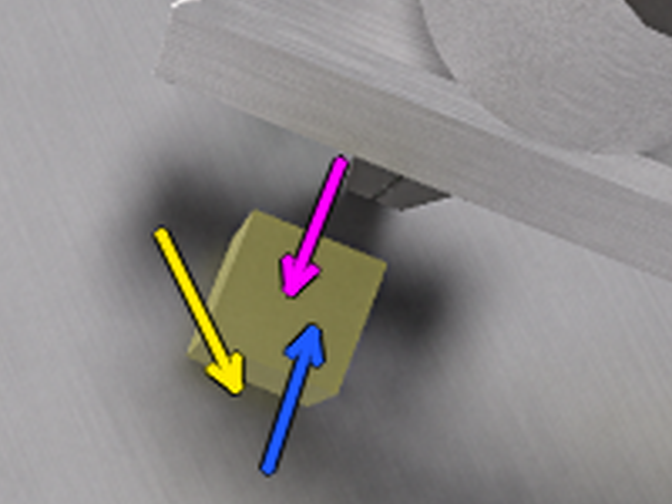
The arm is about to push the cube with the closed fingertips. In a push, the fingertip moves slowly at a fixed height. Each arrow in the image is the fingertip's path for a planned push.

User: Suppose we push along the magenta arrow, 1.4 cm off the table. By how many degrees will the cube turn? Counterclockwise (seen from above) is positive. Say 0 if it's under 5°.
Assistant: 0

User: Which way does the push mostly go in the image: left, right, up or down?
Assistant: down
